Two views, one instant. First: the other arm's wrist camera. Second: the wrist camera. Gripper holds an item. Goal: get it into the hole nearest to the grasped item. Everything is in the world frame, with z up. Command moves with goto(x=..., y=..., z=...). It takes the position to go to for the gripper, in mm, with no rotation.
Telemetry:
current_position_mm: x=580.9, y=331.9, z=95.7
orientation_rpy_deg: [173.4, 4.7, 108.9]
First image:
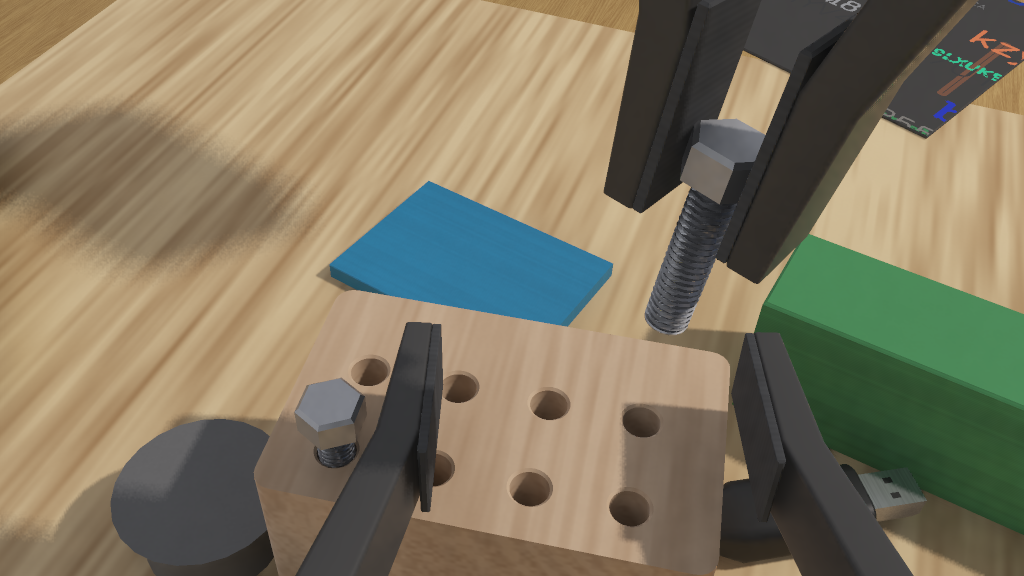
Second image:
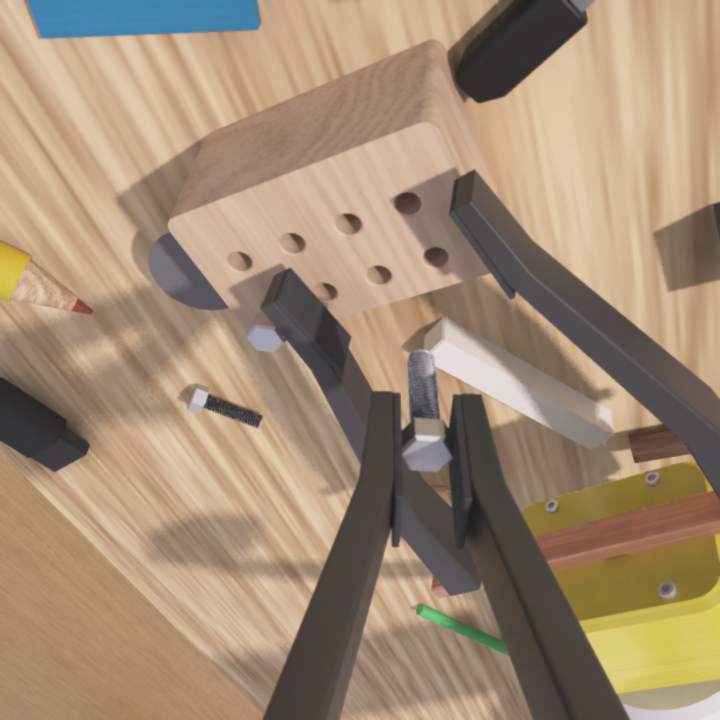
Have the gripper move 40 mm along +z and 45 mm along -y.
goto(x=580.9, y=286.9, z=135.7)

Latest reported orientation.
[173.4, 4.7, 108.9]
